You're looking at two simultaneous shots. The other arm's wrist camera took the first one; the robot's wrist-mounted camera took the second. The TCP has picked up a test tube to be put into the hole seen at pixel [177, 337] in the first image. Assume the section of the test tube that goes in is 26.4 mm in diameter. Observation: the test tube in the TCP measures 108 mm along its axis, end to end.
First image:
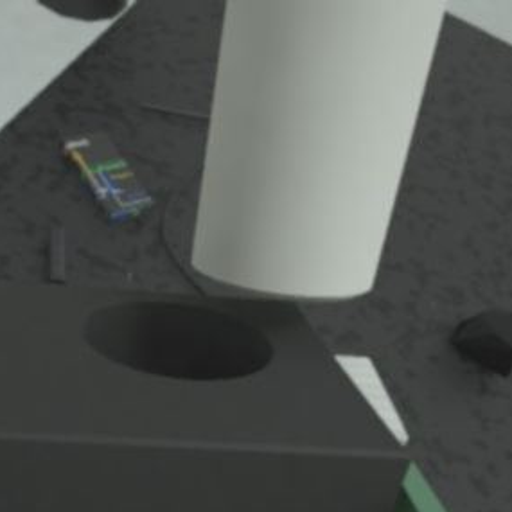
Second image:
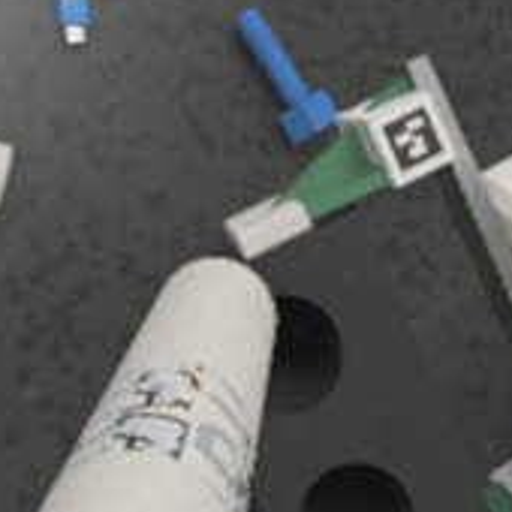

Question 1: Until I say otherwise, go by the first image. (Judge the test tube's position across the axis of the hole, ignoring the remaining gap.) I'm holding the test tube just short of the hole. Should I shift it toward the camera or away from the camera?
I should shift it toward the camera.

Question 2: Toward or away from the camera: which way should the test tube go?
Toward the camera

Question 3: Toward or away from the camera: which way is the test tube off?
Away from the camera

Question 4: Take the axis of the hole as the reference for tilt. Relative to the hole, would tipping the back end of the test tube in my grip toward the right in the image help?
Yes

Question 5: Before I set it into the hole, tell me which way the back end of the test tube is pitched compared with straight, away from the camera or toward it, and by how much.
Away from the camera by 4°

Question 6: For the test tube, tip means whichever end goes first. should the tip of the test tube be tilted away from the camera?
yes

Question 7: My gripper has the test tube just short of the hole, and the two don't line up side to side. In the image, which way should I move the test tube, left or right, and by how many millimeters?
Left, 12.6 mm

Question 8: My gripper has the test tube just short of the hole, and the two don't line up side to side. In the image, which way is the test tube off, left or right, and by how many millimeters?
Right, 12.6 mm

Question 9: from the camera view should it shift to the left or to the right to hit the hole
to the left
